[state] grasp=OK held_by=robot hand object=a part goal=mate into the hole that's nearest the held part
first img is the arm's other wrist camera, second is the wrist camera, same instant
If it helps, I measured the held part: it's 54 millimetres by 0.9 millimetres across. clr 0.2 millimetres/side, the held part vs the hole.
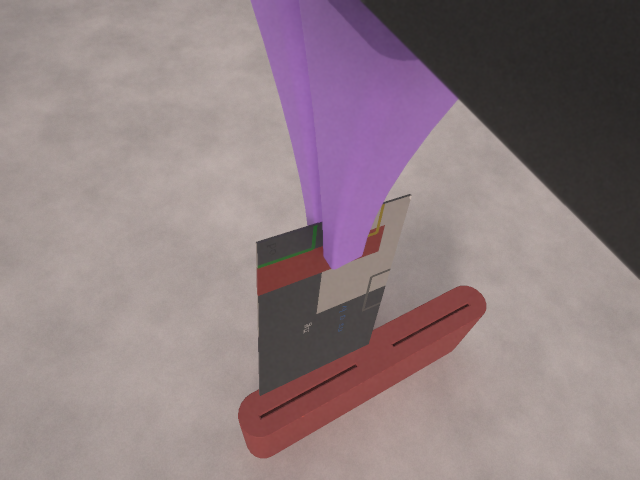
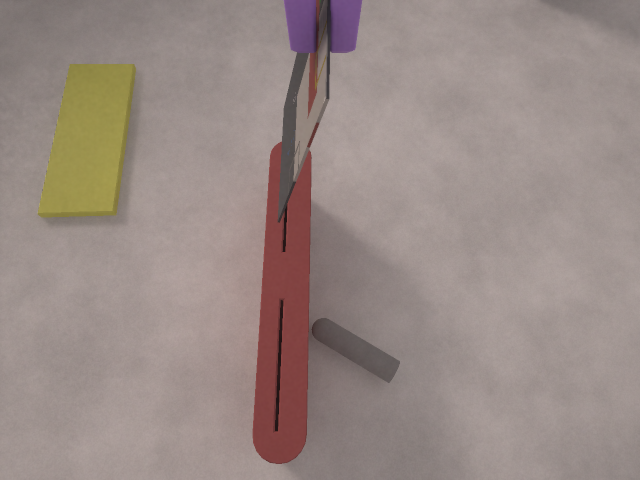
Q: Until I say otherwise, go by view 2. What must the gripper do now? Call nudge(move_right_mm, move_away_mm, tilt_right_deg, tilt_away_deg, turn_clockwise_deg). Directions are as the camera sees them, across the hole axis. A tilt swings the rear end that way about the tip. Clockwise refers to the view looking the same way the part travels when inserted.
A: nudge(1.5, 0.2, -9, 7, 0)

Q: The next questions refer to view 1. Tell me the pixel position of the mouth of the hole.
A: (310, 389)

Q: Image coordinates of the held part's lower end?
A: (317, 367)

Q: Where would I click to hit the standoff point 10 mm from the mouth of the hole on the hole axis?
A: (311, 383)

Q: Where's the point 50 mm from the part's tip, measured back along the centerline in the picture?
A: (328, 293)

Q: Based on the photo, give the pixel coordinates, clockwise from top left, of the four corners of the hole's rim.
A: (261, 414), (354, 364), (355, 366), (263, 417)

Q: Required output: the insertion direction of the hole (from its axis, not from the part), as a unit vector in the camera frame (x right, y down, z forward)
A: [-0.08, 0.59, 0.80]

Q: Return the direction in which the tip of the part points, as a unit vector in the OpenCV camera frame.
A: [-0.09, 0.73, 0.68]

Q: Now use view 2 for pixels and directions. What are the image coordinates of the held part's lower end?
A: (281, 162)

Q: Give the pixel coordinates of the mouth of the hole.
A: (286, 200)

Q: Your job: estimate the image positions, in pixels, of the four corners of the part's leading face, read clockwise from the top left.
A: (283, 110), (285, 110), (279, 219), (277, 219)

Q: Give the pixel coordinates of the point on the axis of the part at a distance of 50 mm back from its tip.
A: (302, 92)

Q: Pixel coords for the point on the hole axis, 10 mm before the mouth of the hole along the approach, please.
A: (286, 191)

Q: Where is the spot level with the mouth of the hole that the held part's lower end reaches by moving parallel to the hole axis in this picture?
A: (283, 201)

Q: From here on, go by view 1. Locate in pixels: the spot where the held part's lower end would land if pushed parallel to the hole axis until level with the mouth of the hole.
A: (312, 392)
